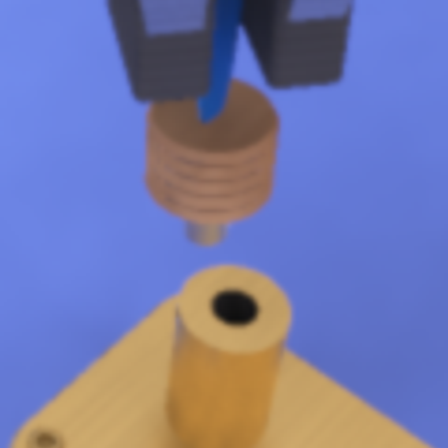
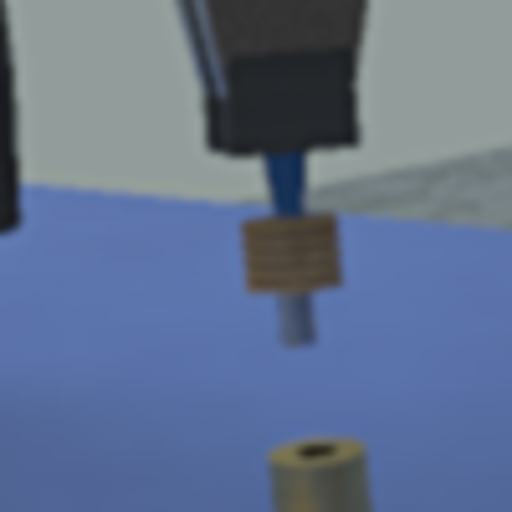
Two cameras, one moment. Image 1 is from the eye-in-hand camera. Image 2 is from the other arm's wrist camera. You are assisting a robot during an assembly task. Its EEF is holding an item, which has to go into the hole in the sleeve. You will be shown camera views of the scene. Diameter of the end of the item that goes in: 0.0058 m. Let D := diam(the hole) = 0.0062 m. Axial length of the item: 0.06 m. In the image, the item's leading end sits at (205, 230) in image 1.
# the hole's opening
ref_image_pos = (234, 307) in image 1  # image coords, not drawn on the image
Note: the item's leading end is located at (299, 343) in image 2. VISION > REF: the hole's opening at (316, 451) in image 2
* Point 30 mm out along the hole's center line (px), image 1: (263, 143)
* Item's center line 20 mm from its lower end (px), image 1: (213, 107)
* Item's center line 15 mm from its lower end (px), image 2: (291, 246)
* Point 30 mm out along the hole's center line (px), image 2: (295, 255)
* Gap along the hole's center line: 1.5 cm
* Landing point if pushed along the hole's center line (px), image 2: (309, 442)
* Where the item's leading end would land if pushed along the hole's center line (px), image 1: (193, 309)
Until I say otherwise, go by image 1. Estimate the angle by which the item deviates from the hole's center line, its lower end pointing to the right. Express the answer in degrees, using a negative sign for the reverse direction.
3
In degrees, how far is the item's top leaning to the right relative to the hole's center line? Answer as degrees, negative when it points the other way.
-3
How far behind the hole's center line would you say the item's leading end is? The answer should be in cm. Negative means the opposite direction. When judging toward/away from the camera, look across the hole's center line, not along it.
-0.2
